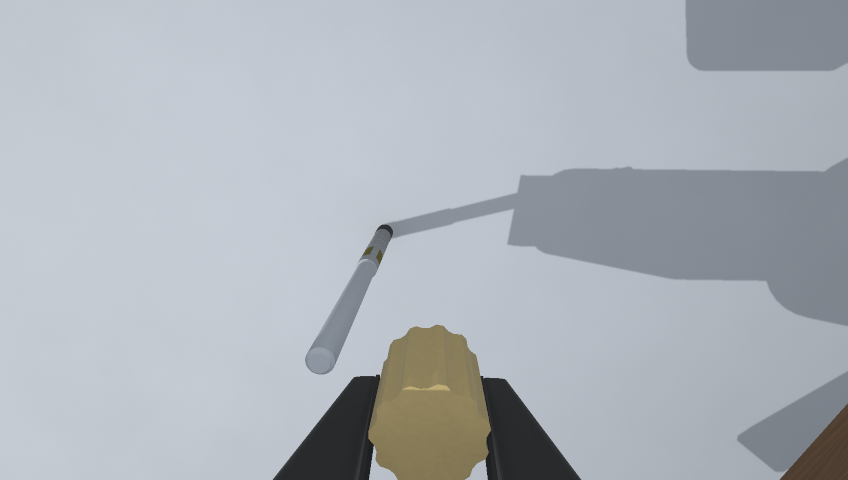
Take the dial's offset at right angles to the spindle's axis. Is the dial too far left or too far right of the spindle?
right
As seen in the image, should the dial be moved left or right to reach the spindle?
Left
